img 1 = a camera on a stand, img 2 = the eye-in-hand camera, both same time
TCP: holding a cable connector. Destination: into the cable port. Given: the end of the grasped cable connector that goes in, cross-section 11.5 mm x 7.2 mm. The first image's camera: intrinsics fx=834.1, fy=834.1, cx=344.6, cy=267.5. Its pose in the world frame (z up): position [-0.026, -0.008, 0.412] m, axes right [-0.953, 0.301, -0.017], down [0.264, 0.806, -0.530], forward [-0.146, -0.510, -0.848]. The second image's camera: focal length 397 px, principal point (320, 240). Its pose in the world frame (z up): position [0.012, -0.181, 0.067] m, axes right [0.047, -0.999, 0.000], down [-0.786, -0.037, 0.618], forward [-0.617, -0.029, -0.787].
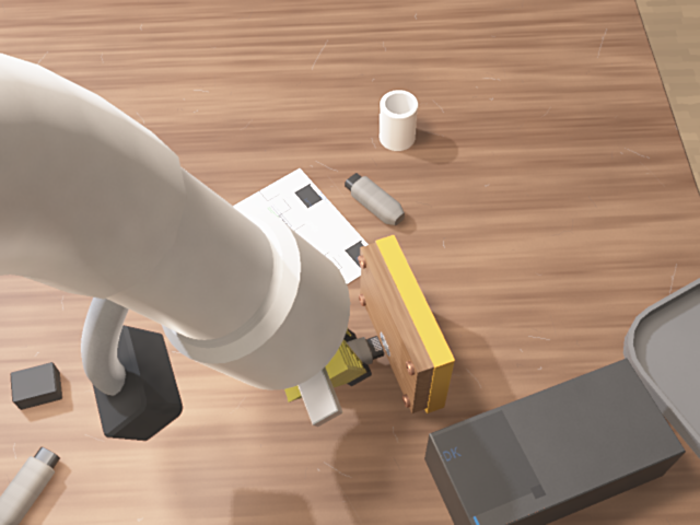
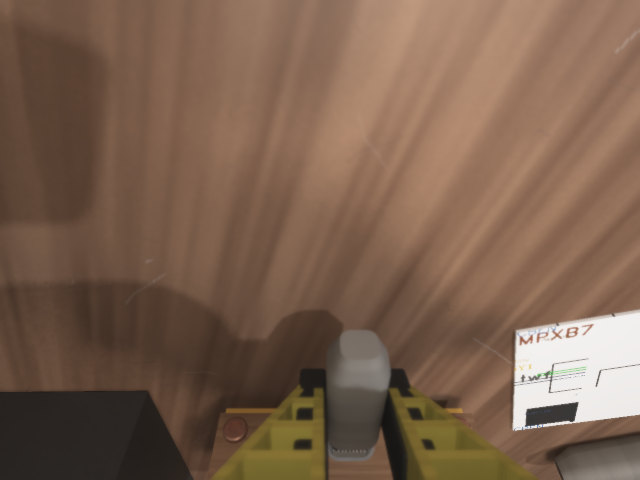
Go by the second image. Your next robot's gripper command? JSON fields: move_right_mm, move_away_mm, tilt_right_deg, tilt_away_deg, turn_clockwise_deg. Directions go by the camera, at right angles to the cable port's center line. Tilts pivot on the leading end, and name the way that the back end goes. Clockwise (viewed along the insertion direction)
{"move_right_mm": -0.1, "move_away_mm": 0.0, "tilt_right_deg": 0, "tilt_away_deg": 0, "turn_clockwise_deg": 0}
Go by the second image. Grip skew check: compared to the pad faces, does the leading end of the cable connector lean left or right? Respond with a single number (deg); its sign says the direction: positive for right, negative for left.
0
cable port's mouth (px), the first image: (385, 344)
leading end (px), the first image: (380, 345)
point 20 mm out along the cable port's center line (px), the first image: (349, 356)
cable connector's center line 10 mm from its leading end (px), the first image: (362, 351)
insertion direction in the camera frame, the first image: [0.94, -0.30, 0.17]
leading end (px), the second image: (350, 438)
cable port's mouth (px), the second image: (349, 443)
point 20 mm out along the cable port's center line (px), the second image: (353, 405)
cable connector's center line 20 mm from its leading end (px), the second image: (354, 399)
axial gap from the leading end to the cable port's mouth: 3 mm
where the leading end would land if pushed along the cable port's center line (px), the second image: (350, 443)
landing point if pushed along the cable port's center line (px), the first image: (385, 344)
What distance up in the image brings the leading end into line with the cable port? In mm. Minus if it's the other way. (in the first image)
0
